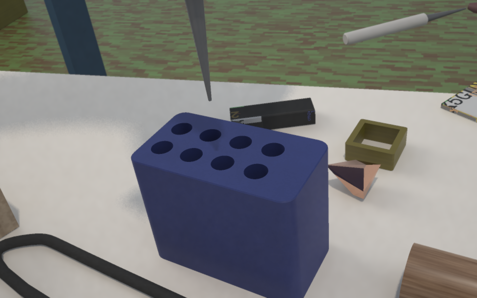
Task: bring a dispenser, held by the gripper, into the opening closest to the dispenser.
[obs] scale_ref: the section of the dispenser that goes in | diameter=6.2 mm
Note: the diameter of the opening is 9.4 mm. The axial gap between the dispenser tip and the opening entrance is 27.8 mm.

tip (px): [210, 100]
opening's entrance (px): [222, 162]
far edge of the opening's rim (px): [221, 155]
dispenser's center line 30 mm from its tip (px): [197, 21]
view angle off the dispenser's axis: 60 degrees
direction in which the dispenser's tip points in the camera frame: [0.10, 0.81, 0.58]
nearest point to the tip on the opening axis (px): [212, 101]
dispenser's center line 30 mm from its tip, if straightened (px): [197, 21]
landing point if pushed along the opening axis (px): [220, 161]
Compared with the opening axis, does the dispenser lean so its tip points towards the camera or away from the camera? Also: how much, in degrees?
0 degrees
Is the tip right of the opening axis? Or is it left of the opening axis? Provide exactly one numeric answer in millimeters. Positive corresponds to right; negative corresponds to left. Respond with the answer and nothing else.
-0.9
